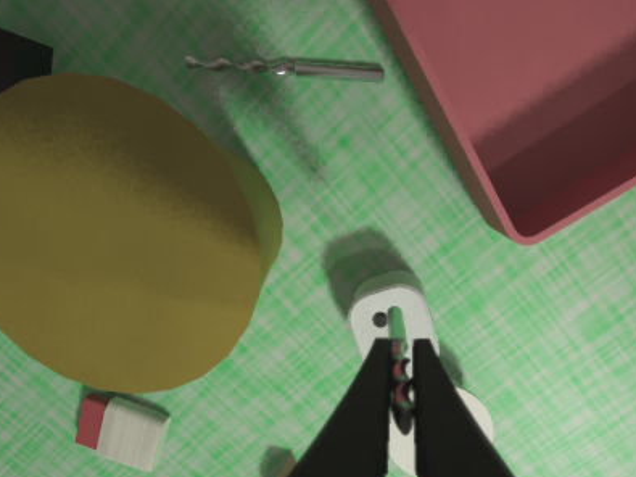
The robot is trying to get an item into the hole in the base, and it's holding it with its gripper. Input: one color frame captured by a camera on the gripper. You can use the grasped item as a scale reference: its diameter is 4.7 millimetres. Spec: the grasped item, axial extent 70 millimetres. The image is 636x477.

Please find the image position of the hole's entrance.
[380, 319]
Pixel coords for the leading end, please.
[394, 313]
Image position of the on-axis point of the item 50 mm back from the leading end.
[401, 377]
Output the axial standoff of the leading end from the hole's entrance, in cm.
3.2 cm
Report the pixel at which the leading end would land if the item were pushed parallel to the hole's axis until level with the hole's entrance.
[396, 289]
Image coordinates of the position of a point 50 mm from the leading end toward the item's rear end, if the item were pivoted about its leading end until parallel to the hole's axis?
[390, 378]
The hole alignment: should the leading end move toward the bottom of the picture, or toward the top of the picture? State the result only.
down
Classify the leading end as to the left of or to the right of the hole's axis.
right
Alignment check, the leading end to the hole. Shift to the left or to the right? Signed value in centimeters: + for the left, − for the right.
+0.6
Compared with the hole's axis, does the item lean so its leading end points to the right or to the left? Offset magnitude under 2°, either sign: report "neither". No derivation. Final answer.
left
